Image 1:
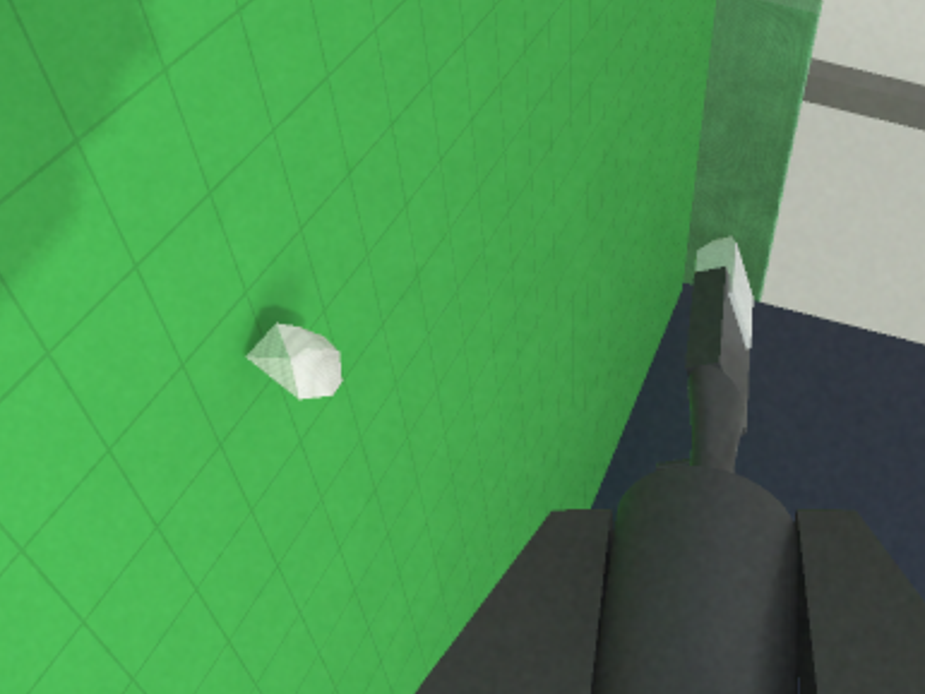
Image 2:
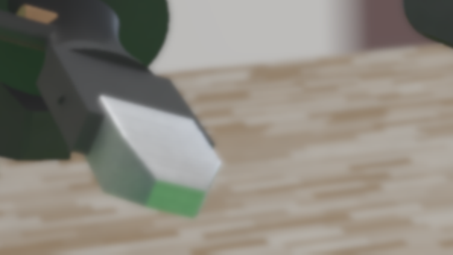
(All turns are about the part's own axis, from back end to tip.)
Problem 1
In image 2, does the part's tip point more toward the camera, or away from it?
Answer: Toward

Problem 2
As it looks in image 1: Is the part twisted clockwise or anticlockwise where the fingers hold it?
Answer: Anticlockwise

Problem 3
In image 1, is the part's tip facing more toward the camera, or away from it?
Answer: Away

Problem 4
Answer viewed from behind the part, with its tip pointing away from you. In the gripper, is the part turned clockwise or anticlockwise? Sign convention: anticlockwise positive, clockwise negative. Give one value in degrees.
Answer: 16

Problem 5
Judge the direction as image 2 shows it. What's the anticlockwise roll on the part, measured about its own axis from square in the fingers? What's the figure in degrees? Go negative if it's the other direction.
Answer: -16
